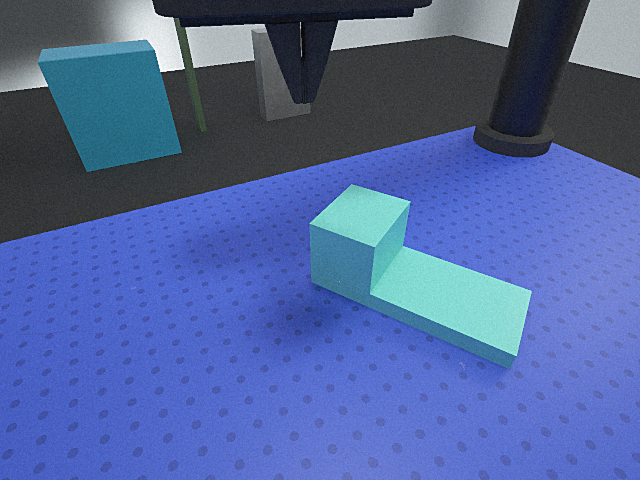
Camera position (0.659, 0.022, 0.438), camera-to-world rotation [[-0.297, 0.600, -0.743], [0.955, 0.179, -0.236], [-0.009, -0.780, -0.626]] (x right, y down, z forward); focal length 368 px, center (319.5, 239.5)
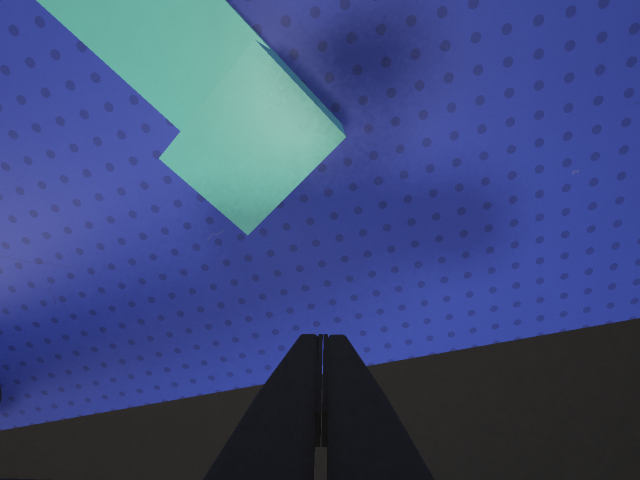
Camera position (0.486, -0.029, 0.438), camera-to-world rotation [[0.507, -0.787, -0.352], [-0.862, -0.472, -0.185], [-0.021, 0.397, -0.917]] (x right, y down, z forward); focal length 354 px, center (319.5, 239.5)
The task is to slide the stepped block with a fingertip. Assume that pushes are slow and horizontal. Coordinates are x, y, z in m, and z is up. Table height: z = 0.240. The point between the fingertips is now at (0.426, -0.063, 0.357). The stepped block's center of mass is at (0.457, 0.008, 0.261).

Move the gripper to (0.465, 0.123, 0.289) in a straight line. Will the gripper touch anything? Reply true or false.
false
